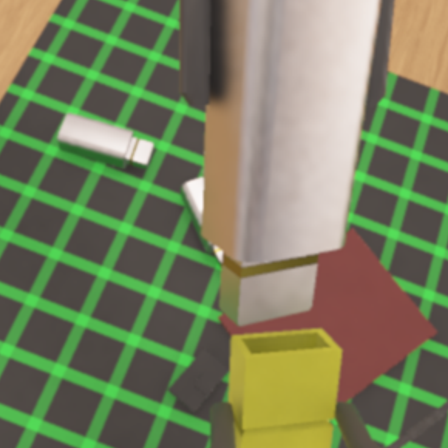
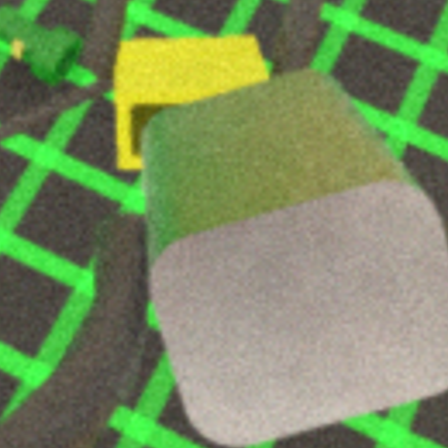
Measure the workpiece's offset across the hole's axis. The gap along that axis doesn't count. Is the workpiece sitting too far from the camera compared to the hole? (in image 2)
No
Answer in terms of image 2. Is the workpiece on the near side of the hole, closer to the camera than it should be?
Yes
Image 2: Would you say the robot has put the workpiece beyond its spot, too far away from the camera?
No
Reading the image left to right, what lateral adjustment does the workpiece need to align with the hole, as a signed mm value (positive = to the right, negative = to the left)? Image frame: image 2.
-6.2 mm
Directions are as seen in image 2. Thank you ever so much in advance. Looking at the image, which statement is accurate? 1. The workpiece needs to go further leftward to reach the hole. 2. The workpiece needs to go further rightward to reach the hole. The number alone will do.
1
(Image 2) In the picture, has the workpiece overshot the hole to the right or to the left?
It has overshot to the right.
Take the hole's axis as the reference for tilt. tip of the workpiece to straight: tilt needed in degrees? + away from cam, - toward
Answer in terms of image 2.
-5°
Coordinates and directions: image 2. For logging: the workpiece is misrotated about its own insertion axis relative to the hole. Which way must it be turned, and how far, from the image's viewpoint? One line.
clockwise 15 degrees
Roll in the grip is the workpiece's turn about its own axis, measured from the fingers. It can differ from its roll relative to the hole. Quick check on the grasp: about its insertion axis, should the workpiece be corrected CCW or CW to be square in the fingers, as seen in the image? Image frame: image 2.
CW
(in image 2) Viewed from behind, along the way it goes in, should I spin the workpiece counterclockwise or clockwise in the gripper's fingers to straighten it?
clockwise
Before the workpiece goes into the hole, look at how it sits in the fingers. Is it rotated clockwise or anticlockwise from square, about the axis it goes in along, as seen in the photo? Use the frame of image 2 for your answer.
It's rotated anticlockwise from square.
